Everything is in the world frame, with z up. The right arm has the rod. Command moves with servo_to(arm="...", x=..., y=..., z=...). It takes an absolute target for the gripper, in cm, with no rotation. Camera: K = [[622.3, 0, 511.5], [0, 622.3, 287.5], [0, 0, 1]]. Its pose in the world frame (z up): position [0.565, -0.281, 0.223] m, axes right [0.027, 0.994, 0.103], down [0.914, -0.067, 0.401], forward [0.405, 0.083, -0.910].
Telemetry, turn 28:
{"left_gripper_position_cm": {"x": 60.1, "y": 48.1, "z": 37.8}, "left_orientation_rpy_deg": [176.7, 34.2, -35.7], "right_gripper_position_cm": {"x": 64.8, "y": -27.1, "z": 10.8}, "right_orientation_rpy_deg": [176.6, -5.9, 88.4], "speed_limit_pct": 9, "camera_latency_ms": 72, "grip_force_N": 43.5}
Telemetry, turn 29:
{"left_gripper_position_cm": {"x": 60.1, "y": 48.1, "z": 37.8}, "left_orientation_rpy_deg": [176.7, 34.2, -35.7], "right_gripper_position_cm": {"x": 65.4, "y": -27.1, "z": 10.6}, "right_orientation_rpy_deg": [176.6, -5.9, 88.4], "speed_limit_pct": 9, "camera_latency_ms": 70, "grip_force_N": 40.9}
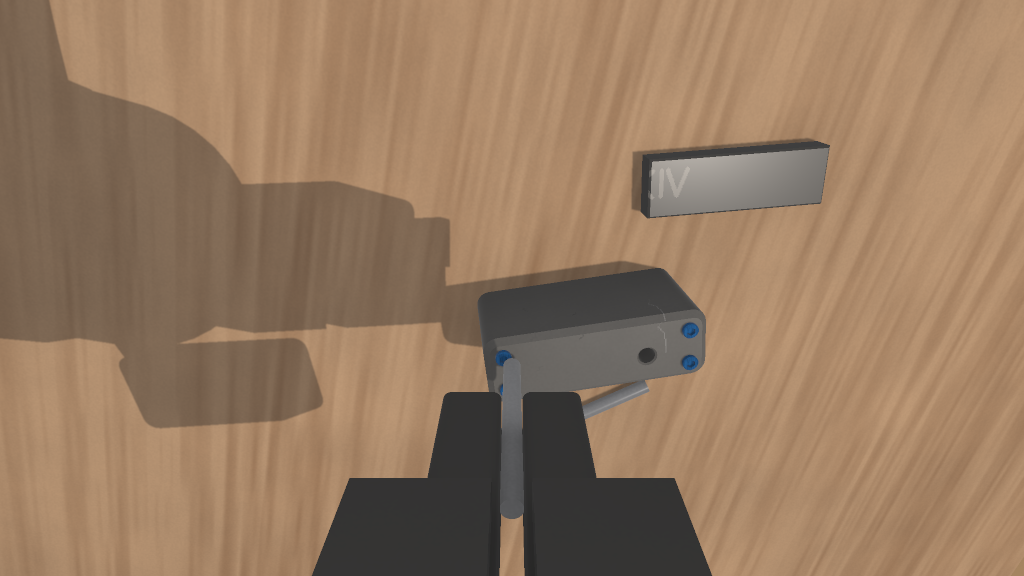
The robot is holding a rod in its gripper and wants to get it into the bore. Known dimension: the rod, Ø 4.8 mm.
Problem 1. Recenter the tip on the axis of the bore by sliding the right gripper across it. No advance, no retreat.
servo_to(arm="right", x=65.6, y=-23.1, z=10.6)
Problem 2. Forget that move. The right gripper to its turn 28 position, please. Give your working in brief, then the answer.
Now at {"x": 65.4, "y": -27.1, "z": 10.6}
Move by {"x": -0.6, "y": 0.0, "z": 0.2}
x: 65.4 - 0.6 = 64.8
y: -27.1 + 0.0 = -27.1
z: 10.6 + 0.2 = 10.8
Answer: servo_to(arm="right", x=64.8, y=-27.1, z=10.8)
